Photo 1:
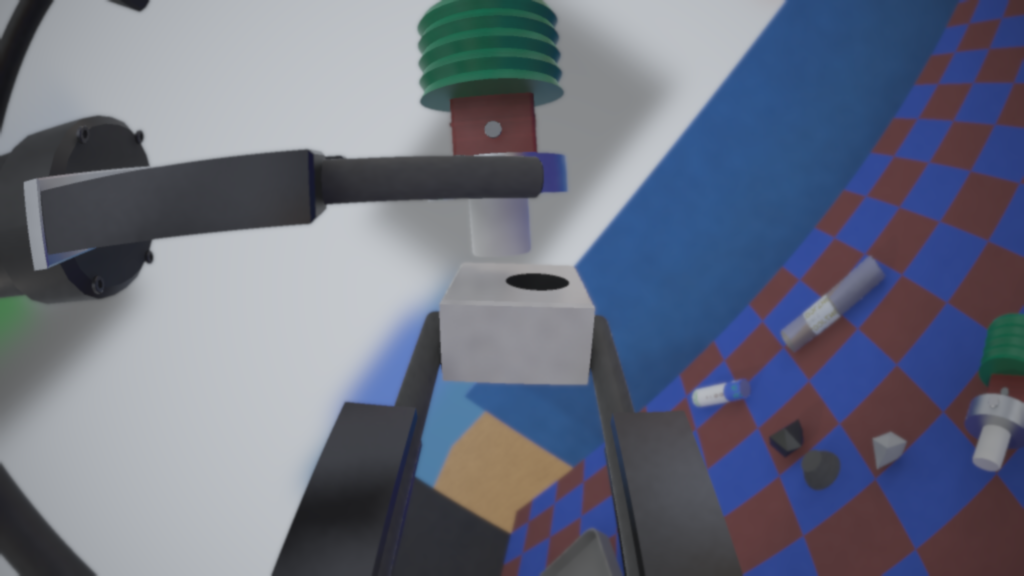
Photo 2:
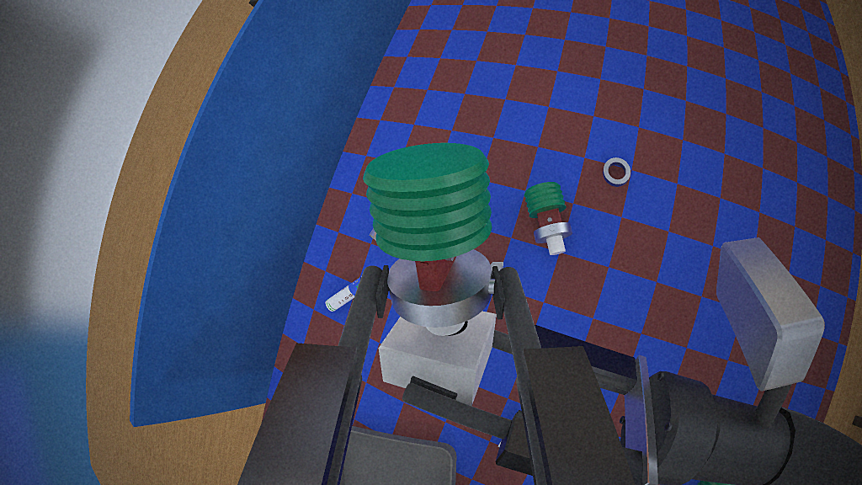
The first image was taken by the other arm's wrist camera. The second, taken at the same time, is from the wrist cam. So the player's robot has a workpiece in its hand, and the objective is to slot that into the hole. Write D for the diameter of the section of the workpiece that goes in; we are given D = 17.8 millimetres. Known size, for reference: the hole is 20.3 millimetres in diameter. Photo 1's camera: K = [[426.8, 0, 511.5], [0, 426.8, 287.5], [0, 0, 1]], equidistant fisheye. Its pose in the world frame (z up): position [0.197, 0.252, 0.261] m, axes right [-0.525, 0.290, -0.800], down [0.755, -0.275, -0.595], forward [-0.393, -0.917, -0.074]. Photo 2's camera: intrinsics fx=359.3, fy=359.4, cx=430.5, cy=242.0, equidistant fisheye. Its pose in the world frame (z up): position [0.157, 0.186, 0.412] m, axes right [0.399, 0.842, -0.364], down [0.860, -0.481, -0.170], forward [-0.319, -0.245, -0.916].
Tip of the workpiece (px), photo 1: [502, 252]
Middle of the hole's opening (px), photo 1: [537, 281]
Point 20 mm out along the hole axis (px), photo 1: [539, 218]
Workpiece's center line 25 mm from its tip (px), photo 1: [496, 170]
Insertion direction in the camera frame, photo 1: [-0.02, 0.96, 0.29]
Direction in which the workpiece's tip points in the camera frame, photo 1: [0.06, 0.98, 0.21]
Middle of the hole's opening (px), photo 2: [447, 322]
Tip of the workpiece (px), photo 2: [445, 322]
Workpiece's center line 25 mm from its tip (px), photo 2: [439, 277]
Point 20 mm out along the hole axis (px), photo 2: [447, 288]
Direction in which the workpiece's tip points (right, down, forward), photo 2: [0.11, 0.86, 0.50]
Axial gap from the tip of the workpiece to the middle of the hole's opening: 9 mm
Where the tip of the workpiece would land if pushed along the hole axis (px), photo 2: [444, 337]
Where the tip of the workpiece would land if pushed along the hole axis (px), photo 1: [501, 282]

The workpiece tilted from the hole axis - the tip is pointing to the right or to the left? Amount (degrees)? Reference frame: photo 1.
5° right

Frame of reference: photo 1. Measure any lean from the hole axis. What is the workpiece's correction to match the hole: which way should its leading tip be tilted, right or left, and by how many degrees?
Left, 5 degrees

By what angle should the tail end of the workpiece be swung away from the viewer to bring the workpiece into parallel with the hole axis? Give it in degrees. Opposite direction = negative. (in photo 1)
-5

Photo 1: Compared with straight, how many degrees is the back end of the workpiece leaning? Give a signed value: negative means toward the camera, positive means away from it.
+5°

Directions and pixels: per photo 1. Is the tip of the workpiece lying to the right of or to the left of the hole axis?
Left

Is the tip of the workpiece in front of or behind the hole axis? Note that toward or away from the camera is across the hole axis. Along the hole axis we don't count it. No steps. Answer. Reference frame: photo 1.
In front

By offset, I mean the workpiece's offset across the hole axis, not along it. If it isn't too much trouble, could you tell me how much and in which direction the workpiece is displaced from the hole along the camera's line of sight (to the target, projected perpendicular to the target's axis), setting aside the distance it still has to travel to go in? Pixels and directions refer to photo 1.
3 mm toward the camera

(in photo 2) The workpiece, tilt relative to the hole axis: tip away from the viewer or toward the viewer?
Away

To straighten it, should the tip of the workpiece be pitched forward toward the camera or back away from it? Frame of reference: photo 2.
The tip should be pitched forward toward the camera.
